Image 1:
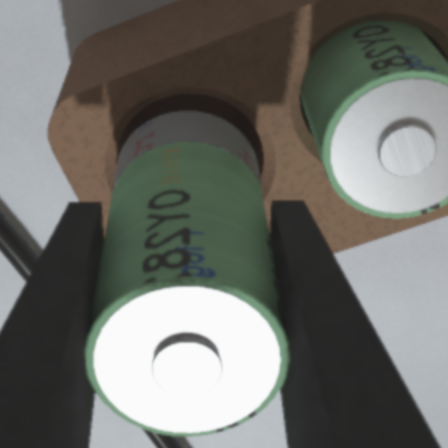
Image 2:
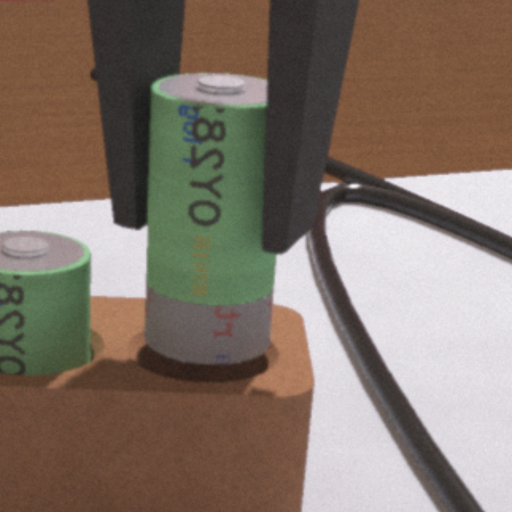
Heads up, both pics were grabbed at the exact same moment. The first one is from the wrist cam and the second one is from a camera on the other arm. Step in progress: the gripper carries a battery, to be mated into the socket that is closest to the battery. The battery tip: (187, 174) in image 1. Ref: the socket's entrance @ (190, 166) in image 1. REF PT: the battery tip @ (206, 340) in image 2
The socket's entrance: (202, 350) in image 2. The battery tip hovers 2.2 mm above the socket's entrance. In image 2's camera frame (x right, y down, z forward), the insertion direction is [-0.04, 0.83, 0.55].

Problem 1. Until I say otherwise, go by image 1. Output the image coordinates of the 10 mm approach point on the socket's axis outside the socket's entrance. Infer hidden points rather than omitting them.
(190, 193)

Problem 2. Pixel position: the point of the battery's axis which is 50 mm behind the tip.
(187, 363)

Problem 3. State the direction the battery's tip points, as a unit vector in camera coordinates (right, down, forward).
[0.00, -0.43, 0.90]

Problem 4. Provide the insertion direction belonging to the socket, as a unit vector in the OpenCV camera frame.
[-0.01, -0.43, 0.90]

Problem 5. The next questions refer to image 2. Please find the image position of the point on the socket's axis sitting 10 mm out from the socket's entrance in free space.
(205, 304)

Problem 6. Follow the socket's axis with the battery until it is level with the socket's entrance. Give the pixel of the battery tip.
(206, 350)

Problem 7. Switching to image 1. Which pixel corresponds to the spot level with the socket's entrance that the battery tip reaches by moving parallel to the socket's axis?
(187, 169)

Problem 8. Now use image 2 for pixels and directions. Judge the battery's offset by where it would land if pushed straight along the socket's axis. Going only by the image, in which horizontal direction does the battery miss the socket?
Rightward

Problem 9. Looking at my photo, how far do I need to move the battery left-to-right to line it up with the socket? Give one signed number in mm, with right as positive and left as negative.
-0.7 mm

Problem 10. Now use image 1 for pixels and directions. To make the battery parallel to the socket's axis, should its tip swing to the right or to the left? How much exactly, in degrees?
Left, 0.2°
